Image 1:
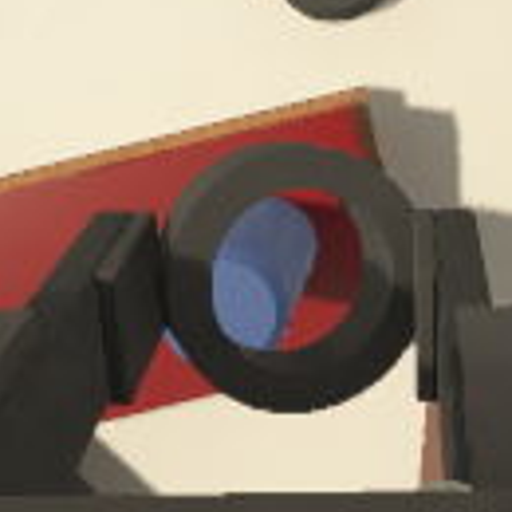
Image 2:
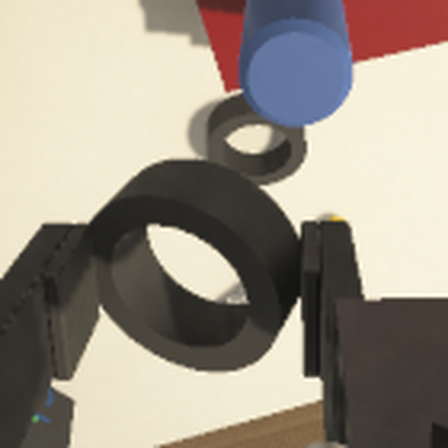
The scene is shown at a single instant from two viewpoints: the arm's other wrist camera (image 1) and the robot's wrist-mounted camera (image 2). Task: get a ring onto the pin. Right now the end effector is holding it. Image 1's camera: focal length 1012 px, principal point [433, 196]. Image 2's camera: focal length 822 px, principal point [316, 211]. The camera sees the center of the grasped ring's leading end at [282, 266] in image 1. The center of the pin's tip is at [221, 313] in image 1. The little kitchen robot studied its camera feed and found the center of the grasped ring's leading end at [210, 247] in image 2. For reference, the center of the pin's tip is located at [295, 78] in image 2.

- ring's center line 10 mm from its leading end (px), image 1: [302, 279]
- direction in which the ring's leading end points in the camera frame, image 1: [-0.39, -0.11, 0.91]
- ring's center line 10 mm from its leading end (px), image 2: [182, 283]
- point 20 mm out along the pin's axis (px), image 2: [296, 126]
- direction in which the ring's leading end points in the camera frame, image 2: [0.34, -0.53, 0.78]
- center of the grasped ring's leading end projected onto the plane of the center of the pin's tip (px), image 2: [224, 150]
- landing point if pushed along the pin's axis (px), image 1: [305, 223]
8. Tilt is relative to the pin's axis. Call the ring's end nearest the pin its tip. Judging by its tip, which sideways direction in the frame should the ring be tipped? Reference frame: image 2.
Left
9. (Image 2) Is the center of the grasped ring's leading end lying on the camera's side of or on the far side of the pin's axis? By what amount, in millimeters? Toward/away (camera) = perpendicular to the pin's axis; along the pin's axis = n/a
far side, 16.5 mm
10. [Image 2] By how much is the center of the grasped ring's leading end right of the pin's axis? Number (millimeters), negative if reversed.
-13.0
